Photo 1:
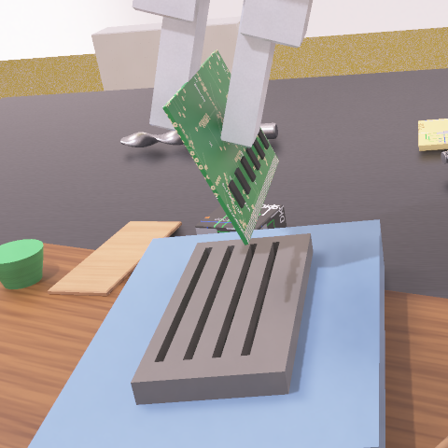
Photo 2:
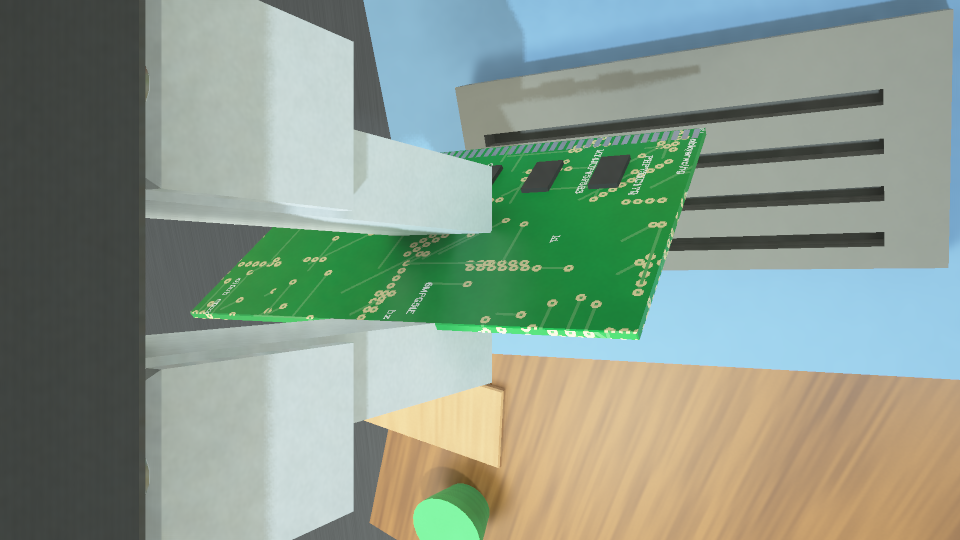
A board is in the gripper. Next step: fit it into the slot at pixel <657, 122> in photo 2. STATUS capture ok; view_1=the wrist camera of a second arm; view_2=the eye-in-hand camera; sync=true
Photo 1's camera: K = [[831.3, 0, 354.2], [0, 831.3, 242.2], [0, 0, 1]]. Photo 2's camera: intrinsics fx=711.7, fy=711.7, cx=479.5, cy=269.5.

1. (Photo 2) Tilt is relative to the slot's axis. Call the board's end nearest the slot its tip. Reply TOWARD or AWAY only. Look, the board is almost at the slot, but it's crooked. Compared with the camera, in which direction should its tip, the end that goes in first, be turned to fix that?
AWAY

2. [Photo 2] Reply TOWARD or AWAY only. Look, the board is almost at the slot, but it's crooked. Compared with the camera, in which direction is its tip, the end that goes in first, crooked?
TOWARD

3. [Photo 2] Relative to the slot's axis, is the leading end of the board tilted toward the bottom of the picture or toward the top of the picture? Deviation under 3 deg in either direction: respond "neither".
Up

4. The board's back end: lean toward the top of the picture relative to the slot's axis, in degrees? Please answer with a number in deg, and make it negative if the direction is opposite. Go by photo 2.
-19

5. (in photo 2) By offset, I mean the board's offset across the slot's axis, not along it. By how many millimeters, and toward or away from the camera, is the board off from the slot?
27.8 mm away from the camera.

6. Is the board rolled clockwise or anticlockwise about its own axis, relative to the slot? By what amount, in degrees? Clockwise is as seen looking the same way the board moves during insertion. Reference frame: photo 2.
Clockwise, 1 deg

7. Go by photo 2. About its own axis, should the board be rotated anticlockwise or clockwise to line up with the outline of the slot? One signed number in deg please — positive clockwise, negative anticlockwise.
-1
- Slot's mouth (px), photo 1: (262, 291)
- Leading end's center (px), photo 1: (264, 198)
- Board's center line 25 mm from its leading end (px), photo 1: (234, 146)
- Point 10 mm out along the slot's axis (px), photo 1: (258, 269)
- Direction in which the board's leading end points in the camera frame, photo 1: [0.44, 0.82, 0.36]
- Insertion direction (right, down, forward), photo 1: [0.10, 0.90, 0.41]
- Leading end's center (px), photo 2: (495, 150)
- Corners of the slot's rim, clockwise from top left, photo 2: (486, 134), (879, 89), (879, 105), (488, 146)
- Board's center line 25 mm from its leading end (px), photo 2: (451, 213)
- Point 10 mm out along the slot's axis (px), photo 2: (646, 128)
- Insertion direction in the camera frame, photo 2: [0.46, -0.32, 0.83]
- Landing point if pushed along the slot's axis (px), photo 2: (544, 130)
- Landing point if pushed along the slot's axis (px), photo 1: (274, 259)
